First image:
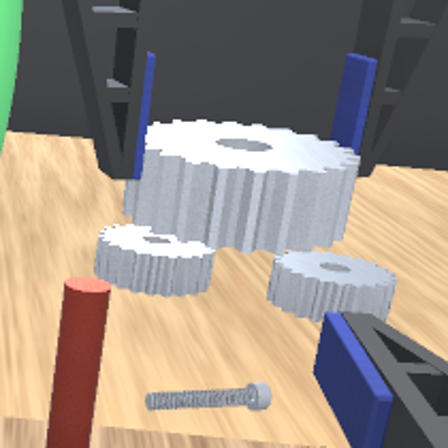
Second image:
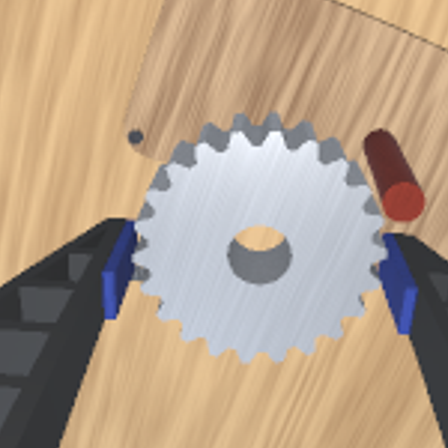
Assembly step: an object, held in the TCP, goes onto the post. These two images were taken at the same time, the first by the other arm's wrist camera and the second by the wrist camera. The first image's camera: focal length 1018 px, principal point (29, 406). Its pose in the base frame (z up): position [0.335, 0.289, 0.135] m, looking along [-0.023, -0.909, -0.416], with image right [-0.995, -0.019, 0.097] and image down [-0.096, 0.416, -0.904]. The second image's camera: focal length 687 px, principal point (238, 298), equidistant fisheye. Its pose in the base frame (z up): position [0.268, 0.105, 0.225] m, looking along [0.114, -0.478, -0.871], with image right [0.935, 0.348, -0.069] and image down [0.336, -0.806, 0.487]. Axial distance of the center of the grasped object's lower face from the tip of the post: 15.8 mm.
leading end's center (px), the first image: (231, 218)
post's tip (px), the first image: (87, 284)
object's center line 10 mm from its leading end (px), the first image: (238, 177)
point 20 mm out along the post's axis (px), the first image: (98, 200)
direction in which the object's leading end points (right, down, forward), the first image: [-0.06, 0.89, 0.45]
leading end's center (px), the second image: (259, 224)
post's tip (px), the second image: (404, 203)
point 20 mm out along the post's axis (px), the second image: (417, 234)
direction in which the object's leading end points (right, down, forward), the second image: [0.03, -0.47, 0.88]
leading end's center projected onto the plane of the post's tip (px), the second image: (262, 199)
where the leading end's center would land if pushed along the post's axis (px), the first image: (220, 281)
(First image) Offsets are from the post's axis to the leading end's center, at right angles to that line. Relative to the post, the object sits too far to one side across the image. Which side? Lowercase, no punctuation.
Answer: right
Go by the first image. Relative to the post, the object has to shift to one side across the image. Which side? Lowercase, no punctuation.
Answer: left
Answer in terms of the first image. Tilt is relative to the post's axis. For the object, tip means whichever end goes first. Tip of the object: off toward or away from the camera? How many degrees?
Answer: Away, 2°
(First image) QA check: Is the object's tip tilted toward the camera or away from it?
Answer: The tip is tilted 2° away from the camera.
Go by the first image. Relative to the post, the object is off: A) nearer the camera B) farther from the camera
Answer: B
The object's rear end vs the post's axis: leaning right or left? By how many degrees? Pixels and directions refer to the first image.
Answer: left, 1 degree
